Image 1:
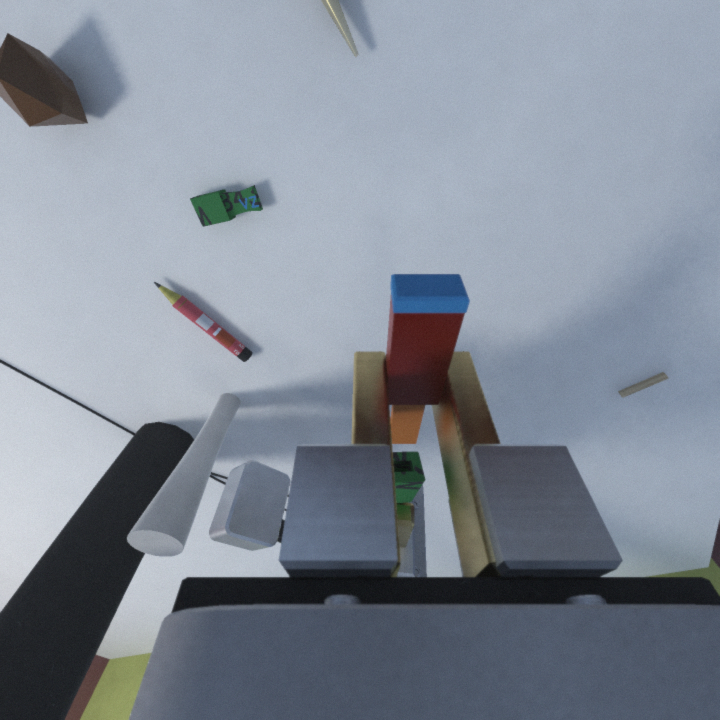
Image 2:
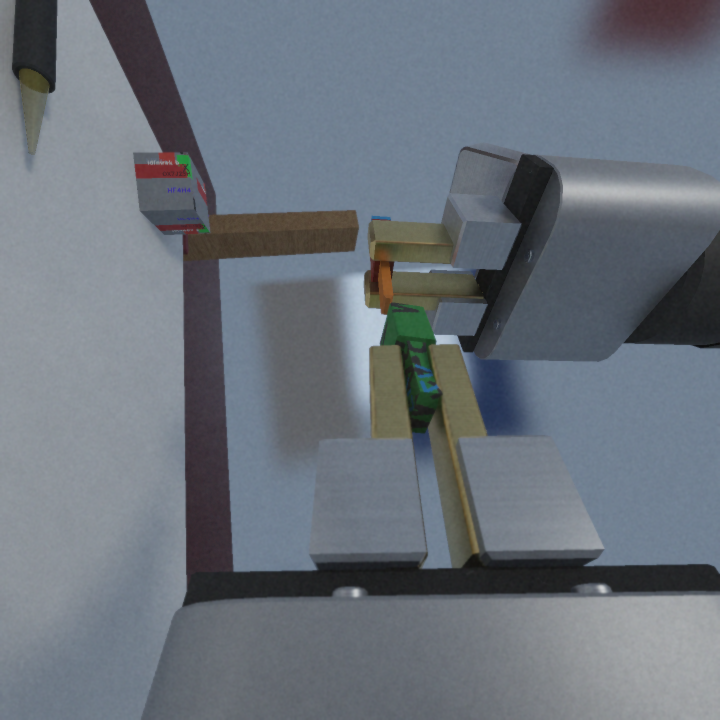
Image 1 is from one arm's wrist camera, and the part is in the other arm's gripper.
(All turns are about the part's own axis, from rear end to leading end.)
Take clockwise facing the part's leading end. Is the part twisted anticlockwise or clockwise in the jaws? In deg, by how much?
Anticlockwise, 11°
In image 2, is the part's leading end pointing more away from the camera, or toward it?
Away
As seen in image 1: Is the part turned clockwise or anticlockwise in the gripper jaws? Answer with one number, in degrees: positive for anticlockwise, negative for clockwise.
11
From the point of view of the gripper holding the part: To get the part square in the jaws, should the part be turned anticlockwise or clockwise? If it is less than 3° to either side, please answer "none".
Anticlockwise
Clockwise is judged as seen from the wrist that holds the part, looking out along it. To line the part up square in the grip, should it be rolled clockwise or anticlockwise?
Anticlockwise
